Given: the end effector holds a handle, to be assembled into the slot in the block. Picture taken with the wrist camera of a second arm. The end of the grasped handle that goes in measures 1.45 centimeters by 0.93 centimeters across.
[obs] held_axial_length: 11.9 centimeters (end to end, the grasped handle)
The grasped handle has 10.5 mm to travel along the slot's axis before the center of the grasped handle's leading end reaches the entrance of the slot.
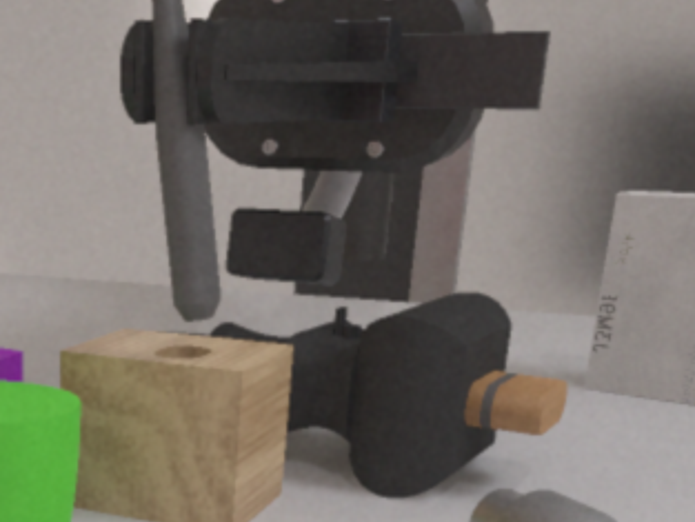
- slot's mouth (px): (183, 351)
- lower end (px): (199, 319)
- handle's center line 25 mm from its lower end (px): (188, 209)
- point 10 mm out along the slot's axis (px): (184, 311)
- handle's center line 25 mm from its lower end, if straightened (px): (204, 208)
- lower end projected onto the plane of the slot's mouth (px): (197, 363)

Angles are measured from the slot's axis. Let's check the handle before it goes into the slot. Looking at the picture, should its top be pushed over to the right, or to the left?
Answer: Right

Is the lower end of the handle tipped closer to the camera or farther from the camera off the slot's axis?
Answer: closer

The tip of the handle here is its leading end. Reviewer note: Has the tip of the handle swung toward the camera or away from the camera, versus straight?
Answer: The tip has swung 5° toward the camera.

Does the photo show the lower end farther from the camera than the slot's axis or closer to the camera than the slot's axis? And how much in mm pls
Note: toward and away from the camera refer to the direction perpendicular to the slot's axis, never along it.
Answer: Hard to tell from this view: somewhere between 18.0 mm closer and 6.0 mm closer. I'd look again from closer, or from another side.

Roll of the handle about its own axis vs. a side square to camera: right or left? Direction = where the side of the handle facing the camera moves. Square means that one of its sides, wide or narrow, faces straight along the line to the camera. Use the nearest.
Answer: left
